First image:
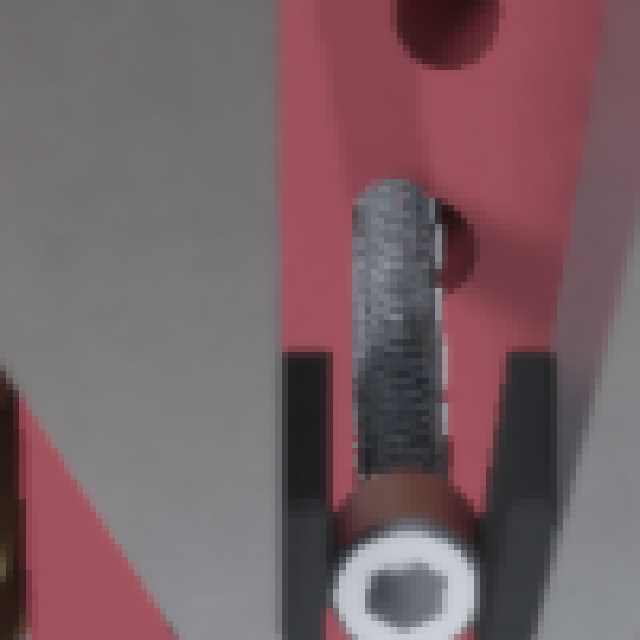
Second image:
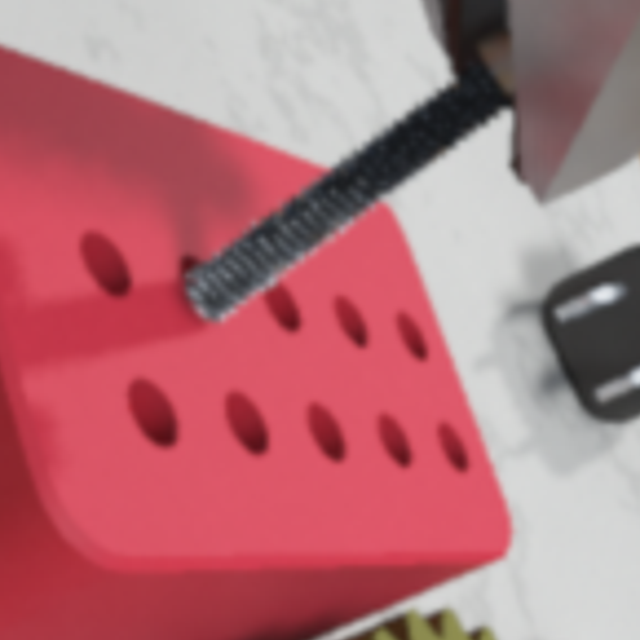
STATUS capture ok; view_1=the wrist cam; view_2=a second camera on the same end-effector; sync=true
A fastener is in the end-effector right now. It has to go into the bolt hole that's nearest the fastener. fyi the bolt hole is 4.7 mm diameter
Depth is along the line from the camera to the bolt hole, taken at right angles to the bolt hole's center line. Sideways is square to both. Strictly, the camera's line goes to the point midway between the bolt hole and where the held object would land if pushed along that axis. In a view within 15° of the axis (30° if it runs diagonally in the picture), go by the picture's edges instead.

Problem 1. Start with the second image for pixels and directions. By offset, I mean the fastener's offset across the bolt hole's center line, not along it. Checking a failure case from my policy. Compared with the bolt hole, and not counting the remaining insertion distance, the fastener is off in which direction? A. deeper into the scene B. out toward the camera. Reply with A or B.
B

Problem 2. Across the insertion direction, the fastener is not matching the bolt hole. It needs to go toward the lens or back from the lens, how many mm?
Back from the lens, 2 mm.

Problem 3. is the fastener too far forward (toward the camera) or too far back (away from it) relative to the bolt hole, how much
too far forward, 2 mm

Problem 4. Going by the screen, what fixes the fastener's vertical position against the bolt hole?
Bring it higher

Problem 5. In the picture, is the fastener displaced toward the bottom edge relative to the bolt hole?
Yes

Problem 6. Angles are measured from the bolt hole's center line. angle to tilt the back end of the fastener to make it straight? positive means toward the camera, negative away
+7°

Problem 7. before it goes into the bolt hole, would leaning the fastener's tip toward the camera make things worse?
yes

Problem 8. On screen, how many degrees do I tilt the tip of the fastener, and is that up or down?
6°, up

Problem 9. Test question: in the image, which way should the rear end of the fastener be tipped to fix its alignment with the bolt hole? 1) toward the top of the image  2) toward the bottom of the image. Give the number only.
2

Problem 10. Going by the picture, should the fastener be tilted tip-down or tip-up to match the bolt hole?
tip-up
